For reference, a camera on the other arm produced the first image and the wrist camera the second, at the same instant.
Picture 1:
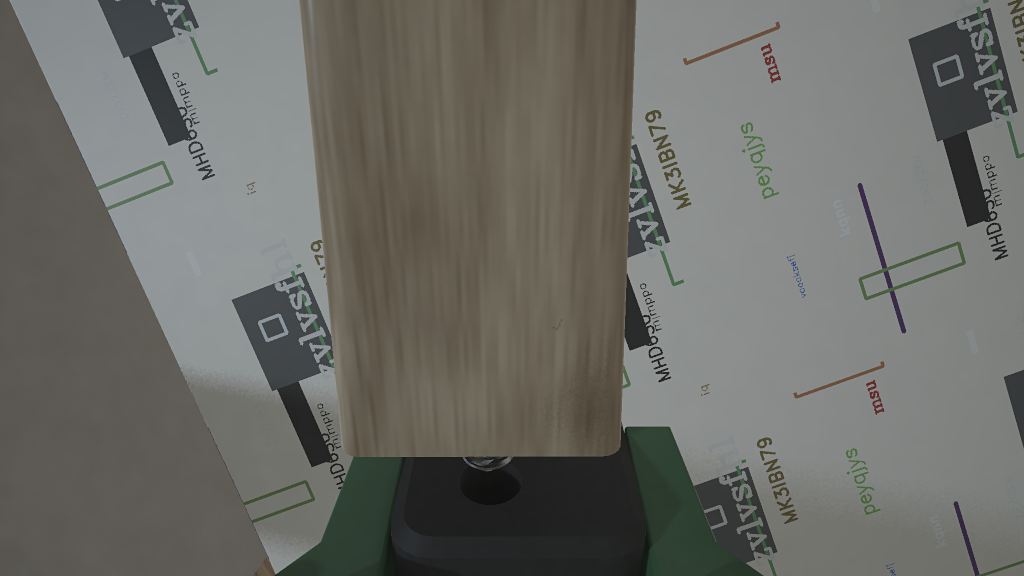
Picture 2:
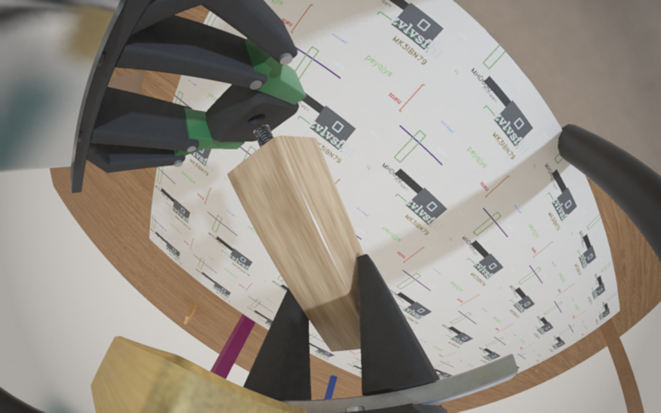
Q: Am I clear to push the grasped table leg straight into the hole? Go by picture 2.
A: Yes. It's lined up and straight, so push it straight in.
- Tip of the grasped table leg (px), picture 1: x=488, y=453
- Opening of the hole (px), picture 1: x=490, y=481
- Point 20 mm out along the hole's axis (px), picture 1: x=488, y=371
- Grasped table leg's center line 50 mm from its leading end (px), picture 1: x=478, y=106
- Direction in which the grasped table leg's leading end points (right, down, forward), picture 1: [0.00, 0.89, 0.45]
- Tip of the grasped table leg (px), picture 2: x=260, y=128
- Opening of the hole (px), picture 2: x=256, y=119
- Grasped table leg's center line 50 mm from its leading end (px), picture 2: x=306, y=228
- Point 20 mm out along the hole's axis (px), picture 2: x=272, y=156
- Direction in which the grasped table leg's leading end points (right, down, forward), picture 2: [-0.43, -0.90, -0.04]
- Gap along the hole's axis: 5 mm
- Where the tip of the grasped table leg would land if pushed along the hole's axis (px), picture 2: x=256, y=119
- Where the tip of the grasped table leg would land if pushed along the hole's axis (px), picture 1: x=488, y=480
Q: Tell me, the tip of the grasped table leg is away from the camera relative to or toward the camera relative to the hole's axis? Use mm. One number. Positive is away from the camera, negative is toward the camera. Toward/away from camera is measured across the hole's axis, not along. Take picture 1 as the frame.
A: 0
